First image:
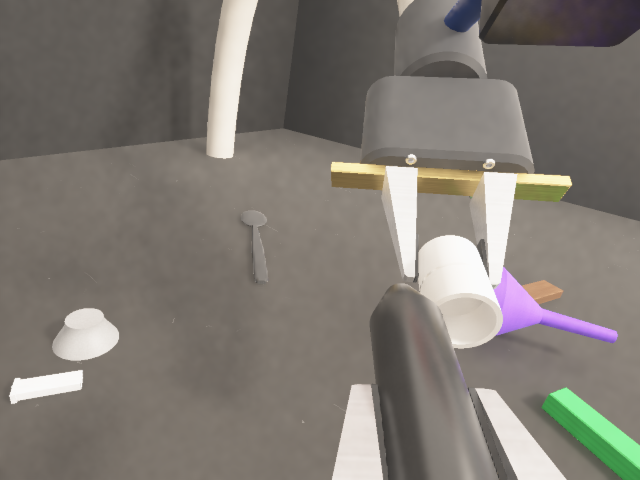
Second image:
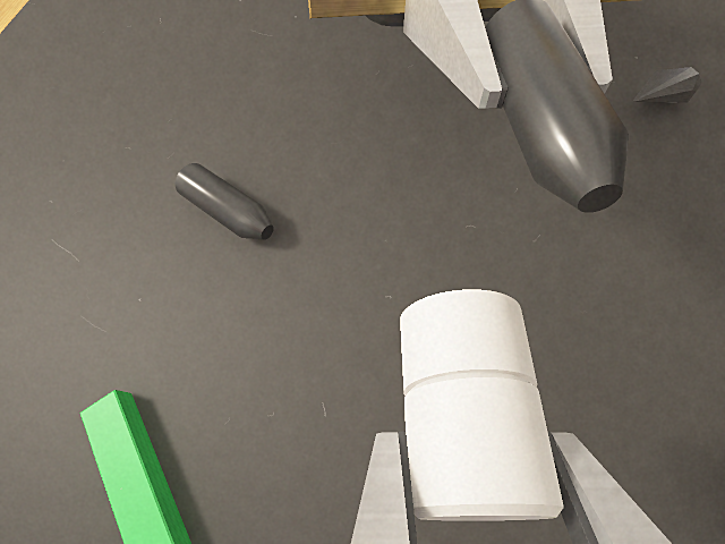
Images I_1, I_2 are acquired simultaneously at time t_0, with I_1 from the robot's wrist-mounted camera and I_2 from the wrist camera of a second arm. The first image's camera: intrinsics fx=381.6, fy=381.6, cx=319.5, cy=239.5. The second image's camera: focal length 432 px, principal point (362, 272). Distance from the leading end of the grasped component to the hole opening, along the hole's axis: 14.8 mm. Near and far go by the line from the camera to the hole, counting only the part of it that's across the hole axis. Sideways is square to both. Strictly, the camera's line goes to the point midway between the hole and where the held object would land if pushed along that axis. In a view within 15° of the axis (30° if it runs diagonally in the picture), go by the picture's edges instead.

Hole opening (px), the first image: (462, 321)
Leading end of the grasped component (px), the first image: (399, 294)
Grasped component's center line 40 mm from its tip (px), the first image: (429, 427)
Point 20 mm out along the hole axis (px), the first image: (475, 369)
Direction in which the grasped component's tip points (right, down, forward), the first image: [0.03, -0.53, 0.85]
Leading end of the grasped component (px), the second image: (599, 199)
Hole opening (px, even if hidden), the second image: (459, 318)
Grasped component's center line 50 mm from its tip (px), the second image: (522, 48)
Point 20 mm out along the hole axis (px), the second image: (449, 242)
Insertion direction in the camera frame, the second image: [0.00, 0.85, -0.52]
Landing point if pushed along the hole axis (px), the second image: (624, 264)
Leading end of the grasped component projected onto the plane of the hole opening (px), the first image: (397, 264)

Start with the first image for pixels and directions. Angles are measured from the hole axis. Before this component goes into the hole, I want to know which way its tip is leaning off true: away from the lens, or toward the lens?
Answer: Toward the lens

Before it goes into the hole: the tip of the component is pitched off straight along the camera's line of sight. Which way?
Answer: Toward the lens

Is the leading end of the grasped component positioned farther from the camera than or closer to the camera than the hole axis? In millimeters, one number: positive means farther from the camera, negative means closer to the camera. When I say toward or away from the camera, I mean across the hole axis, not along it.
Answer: -27.7

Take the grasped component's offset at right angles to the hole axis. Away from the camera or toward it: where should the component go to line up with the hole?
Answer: Away from it

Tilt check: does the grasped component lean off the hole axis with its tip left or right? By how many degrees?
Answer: Left, 5°

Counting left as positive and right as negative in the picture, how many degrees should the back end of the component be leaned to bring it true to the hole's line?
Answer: 5°
